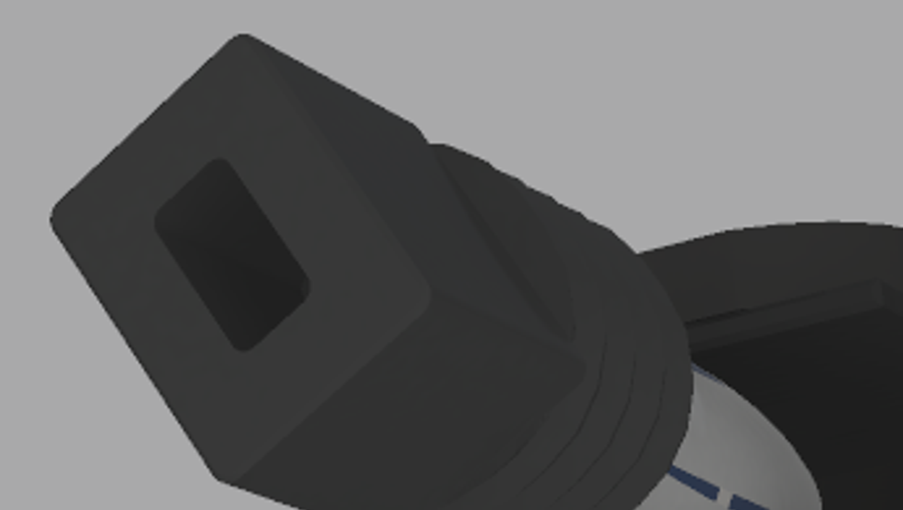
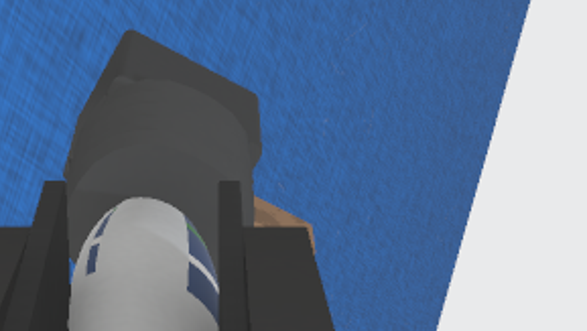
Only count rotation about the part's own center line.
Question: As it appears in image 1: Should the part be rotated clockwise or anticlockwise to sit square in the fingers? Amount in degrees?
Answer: clockwise, 28.8°

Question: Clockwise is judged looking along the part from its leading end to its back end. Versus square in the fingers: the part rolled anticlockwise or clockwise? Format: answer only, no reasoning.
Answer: anticlockwise

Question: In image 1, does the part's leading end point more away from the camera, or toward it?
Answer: toward
